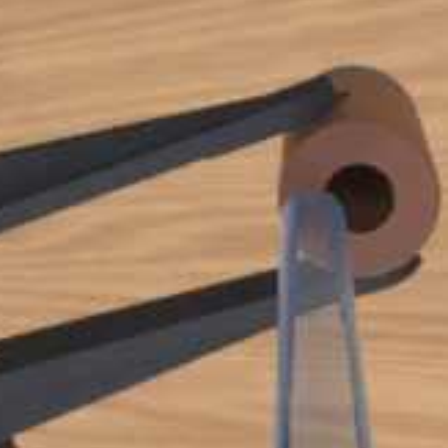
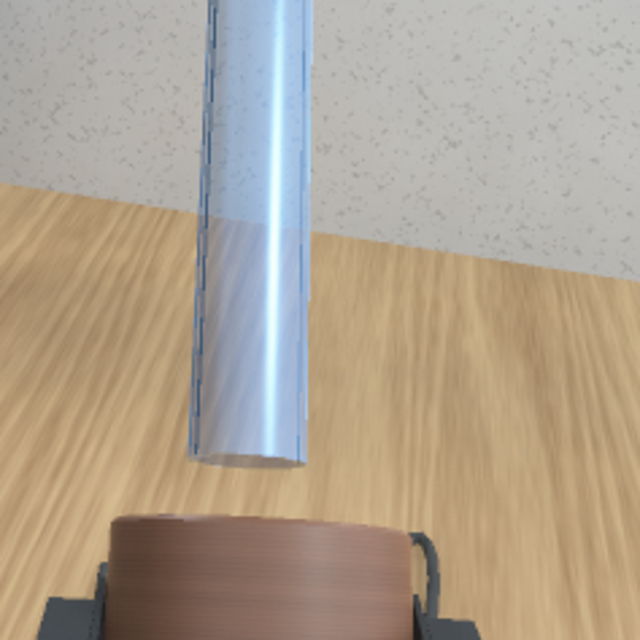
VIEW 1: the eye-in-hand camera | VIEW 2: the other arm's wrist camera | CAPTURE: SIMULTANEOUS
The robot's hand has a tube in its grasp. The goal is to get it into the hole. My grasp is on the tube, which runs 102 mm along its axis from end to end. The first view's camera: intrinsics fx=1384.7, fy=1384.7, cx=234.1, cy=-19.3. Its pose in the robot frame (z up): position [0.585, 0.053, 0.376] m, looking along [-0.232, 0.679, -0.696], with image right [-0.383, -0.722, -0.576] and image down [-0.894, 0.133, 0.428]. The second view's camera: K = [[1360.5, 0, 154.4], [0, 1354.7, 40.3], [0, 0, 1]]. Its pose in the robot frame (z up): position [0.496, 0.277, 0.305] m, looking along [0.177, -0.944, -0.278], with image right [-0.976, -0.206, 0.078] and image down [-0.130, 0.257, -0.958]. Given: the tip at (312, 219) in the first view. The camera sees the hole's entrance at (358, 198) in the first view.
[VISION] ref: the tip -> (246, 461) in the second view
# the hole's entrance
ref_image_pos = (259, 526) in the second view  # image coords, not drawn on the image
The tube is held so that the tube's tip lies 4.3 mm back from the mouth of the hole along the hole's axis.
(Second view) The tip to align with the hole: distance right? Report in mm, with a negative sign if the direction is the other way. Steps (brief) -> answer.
Tip at (246, 461), hole at (259, 526)
Gap along the axis ≈ 4.3 mm
Pushed straight in, it lands at (245, 520)
Its miss has a component of 14.3 px left
Scale that way ≈ 12.85 px/mm
Offset = 14.3 / 12.85 = 1.1 mm
Final answer: 1.1
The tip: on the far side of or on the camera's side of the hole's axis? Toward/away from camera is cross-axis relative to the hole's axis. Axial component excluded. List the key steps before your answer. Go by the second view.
The second view: tip at (246, 461), hole at (259, 526)
The first view: tip at (312, 219), hole at (358, 198)
Let g be the gap along the axis, d the offset away from the second view's camera, and s the offset to the right in the second view
s ≈ -1.1 mm
In the second view it looks 4.6 mm out along the axis: 1.0 g - 0.05 d = 4.6
In the first view it looks -6.9 mm across the axis (right is positive): 0.94 d + 0.33 s = -6.9
Solving: g = 4.3 mm, d = -7.0 mm
Final answer: Camera's side
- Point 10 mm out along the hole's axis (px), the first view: (360, 218)
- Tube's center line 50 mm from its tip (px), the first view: (319, 354)
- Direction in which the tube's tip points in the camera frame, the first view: [0.04, -0.12, 0.99]
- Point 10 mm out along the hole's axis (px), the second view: (262, 399)
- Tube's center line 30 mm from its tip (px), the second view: (257, 100)
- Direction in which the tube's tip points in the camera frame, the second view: [-0.06, 0.91, -0.40]
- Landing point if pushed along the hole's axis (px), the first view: (312, 210)
